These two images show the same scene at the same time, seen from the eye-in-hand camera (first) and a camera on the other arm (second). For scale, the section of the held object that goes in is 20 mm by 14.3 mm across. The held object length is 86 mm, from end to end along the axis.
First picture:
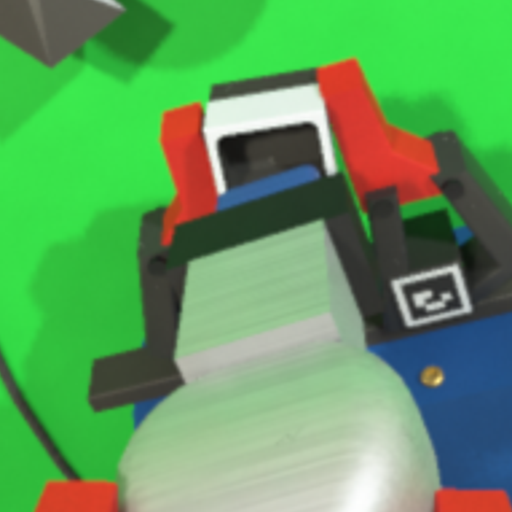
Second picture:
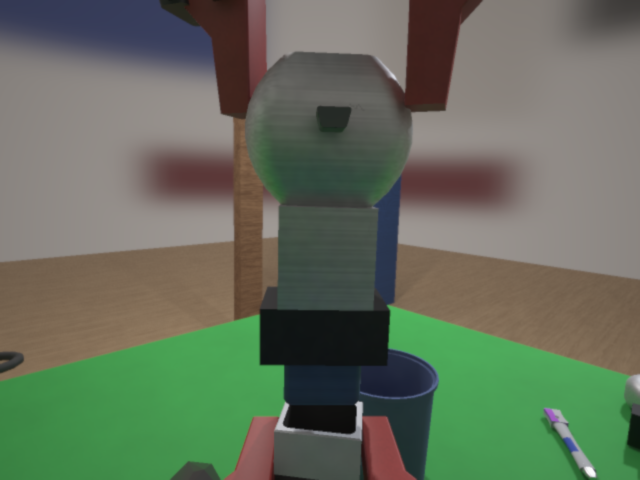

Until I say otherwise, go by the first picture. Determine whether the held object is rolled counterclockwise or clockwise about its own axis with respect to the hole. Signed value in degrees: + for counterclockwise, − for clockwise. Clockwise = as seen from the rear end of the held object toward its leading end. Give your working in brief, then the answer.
Across its leading end, its midline runs from [230, 223] to [324, 193]
Matched to the hole, that would run from [227, 216] to [326, 200]
So it's rolled about 10° counterclockwise
Answer: 10
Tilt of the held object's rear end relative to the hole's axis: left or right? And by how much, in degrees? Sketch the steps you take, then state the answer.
Leading end at [276, 208]
50 mm back along its center line: [276, 384]
If it were straight, that would be at [276, 384]
The difference has a component of 0.0 px right
At about 6.96 px/mm, that's 0.0 / 6.96 = 0.0 mm
Its rear end leans asin(0.0 / 50) = 0° that way
Answer: 0 degrees
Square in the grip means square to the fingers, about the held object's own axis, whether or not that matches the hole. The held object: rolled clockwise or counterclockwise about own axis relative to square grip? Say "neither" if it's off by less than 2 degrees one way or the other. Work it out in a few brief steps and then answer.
Across its leading end, its midline runs from [230, 223] to [324, 193]
Square in the fingers, that would run from [226, 207] to [327, 209]
So it's rolled about 21° counterclockwise
Answer: Counterclockwise
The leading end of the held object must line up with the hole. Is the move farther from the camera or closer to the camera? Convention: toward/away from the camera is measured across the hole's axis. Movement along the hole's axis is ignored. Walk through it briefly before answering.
The first picture: leading end at [276, 208], hole at [272, 161]
The second picture: leading end at [320, 390], hole at [321, 414]
Let g be the gap along the axis, d the offset away from the first picture's camera, and s the offset to the right in the first picture
s ≈ 1.0 mm
In the first picture it looks 8.7 mm out along the axis: 0.46 g + 0.89 d = 8.7
In the second picture it looks 6.1 mm out along the axis: 0.83 g - 0.53 d - 0.16 s = 6.1
Solving: g = 10.4 mm, d = 4.4 mm
Answer: Closer
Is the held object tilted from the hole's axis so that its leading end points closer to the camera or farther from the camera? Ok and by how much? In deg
0 degrees
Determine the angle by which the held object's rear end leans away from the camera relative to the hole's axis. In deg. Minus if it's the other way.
0
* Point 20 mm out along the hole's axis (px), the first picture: [271, 213]
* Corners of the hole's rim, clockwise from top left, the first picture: [213, 136], [317, 119], [329, 186], [228, 203]
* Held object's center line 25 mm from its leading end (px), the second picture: [323, 304]
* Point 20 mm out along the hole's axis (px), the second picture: [323, 350]
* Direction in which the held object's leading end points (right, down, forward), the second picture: [-0.03, 0.99, 0.15]
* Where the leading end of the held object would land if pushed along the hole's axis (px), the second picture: [319, 424]
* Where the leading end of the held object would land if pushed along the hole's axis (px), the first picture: [277, 182]
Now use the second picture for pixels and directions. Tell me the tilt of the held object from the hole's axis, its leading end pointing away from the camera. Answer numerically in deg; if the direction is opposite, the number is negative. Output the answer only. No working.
0
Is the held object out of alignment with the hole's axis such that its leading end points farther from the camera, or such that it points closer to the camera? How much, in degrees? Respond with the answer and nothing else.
0 degrees
